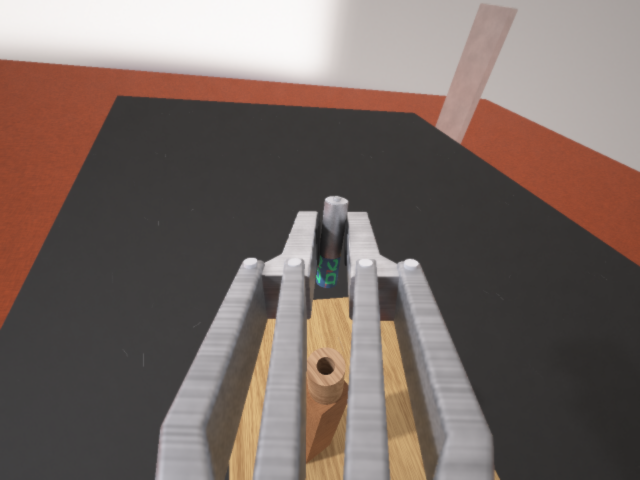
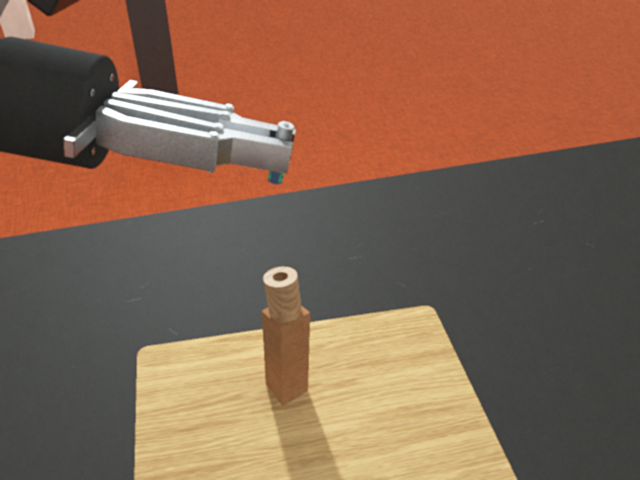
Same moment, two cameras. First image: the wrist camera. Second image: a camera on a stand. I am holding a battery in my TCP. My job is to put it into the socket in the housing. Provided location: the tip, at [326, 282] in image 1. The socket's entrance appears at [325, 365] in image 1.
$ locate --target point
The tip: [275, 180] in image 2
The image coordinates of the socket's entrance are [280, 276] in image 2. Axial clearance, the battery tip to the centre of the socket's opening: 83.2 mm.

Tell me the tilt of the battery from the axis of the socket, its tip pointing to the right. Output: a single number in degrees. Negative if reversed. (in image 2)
-16
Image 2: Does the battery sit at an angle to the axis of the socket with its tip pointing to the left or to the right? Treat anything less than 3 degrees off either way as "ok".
left
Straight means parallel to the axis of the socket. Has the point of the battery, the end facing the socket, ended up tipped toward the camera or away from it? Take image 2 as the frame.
Away from it
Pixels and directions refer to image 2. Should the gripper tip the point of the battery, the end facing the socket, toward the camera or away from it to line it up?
Toward the camera
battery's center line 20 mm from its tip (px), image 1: [330, 247]
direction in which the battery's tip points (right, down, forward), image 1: [-0.10, 0.88, 0.47]
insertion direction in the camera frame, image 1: [0.00, 0.70, 0.71]
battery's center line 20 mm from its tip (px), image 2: [279, 156]
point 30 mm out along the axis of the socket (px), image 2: [275, 244]
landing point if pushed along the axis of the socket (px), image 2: [288, 276]
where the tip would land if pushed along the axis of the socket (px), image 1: [325, 357]
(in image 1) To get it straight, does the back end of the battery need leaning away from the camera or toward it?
Toward the camera
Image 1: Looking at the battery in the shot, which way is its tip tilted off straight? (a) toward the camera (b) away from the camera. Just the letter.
a
